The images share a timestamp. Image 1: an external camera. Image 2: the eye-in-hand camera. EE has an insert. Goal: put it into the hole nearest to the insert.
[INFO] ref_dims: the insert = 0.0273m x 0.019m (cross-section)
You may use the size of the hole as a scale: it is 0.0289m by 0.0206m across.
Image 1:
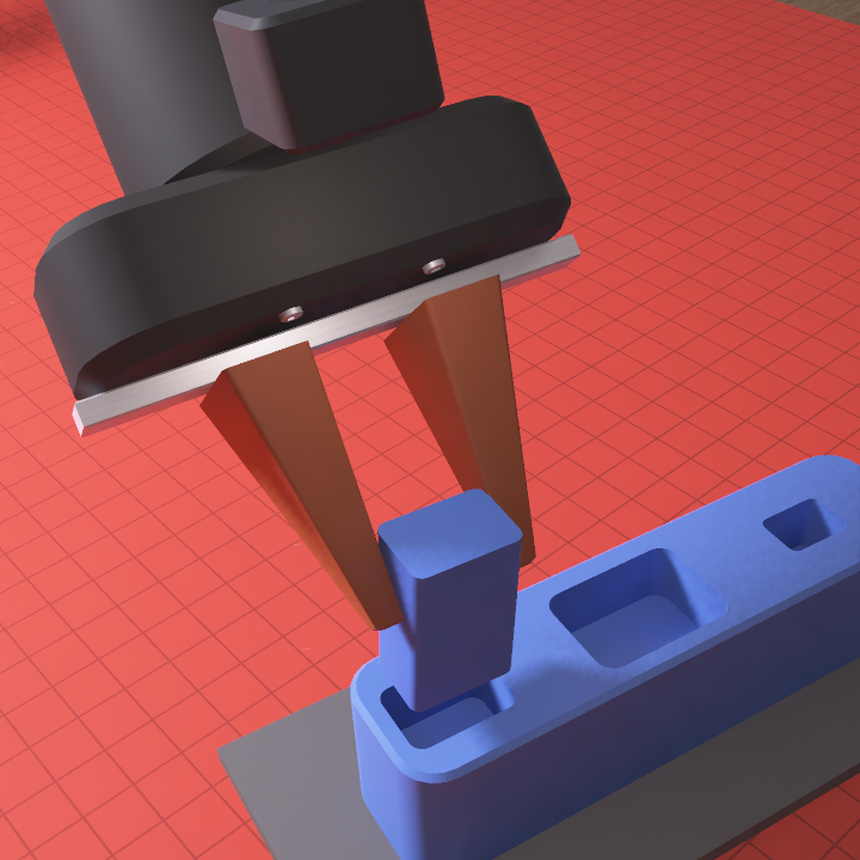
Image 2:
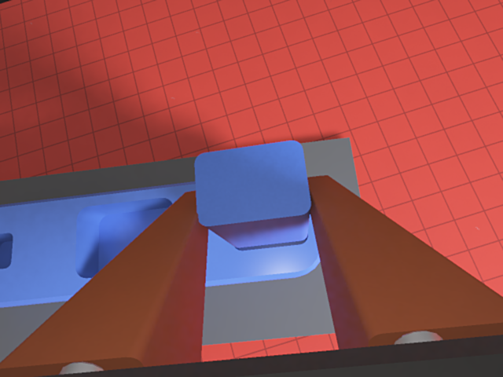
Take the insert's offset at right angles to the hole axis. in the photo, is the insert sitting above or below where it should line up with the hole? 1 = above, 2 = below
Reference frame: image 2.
2
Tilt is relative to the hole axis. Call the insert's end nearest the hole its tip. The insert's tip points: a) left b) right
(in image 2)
b
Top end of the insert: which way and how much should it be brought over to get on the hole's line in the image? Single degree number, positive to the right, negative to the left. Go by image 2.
3°
